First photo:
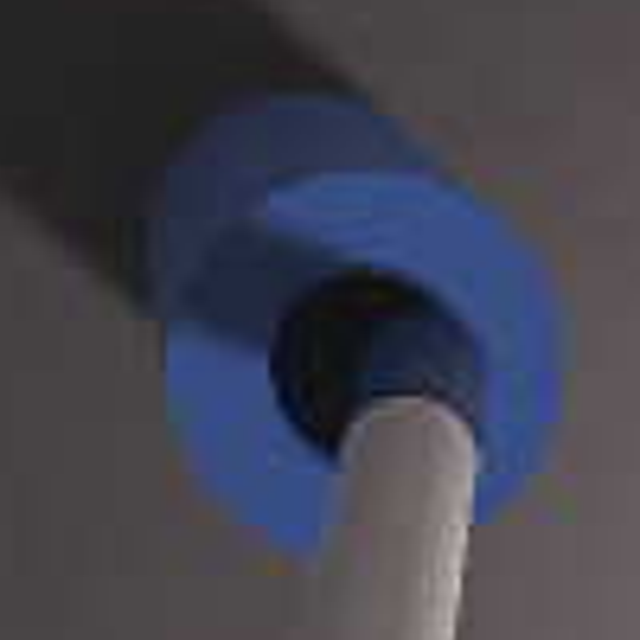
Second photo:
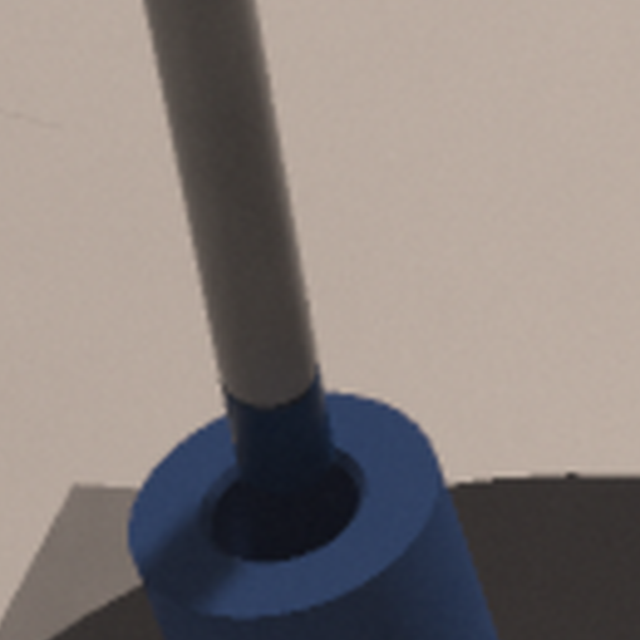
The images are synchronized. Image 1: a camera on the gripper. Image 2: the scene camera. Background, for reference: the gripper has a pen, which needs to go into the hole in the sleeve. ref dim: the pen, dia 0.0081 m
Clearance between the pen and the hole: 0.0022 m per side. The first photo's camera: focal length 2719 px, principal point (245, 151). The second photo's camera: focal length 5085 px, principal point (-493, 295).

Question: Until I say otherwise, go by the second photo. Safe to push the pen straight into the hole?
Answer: Not yet. Tilt the pen's rear end 5° to the left and 16° further from the camera, pivoting on its leading end. Shift the pen 3.7 mm nearer to the camera. Then slide it straight in.
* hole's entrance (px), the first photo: (365, 369)
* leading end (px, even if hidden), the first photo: (427, 363)
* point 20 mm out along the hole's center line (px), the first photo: (401, 437)
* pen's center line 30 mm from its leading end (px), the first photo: (385, 582)
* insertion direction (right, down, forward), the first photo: [-0.06, -0.12, 0.99]
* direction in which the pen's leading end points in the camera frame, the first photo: [0.14, -0.33, 0.93]
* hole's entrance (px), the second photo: (282, 502)
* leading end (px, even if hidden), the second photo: (286, 459)
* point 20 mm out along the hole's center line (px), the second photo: (217, 324)
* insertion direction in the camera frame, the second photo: [0.35, 0.73, 0.59]
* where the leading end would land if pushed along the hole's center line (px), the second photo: (289, 468)
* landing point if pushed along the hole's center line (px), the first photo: (425, 360)
